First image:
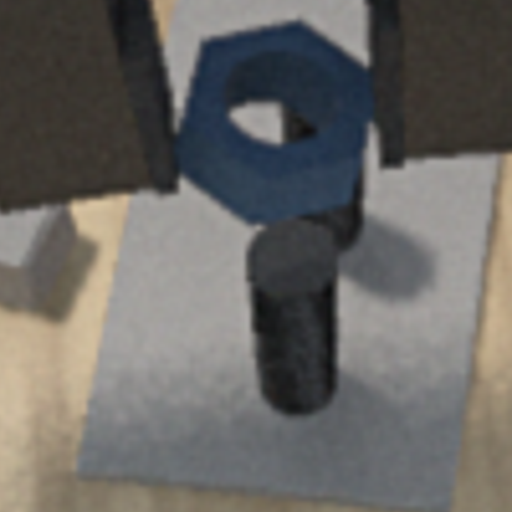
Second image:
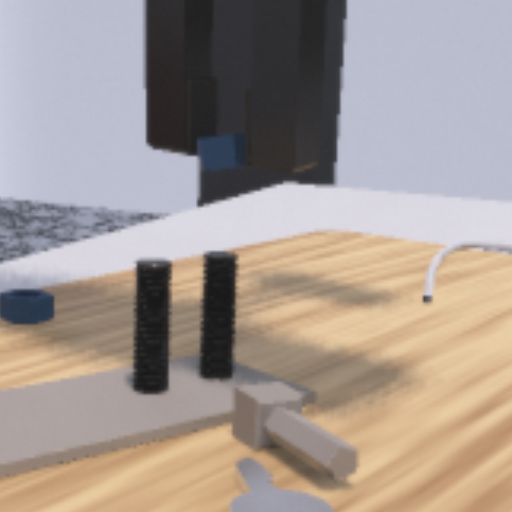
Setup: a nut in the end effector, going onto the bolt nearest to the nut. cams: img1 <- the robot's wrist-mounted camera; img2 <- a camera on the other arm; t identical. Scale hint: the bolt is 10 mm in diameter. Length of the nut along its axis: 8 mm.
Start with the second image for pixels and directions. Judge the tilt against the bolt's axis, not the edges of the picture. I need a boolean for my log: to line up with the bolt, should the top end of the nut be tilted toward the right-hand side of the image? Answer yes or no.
yes

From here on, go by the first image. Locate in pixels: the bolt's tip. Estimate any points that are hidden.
(291, 255)

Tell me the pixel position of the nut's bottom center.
(267, 148)

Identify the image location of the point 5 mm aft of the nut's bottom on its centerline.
(276, 118)

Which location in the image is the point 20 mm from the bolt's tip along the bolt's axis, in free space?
(287, 158)

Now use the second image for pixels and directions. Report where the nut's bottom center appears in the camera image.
(231, 167)

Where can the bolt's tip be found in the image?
(220, 254)

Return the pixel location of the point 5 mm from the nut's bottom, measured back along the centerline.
(229, 148)

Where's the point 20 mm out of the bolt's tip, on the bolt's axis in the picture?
(223, 180)

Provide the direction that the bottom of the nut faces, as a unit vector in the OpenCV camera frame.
[0.12, 0.98, 0.16]

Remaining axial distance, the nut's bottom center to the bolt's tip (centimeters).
2.36 cm

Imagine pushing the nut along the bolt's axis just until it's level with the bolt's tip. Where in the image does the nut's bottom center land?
(227, 255)

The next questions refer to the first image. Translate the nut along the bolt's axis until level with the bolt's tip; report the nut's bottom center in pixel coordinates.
(275, 263)
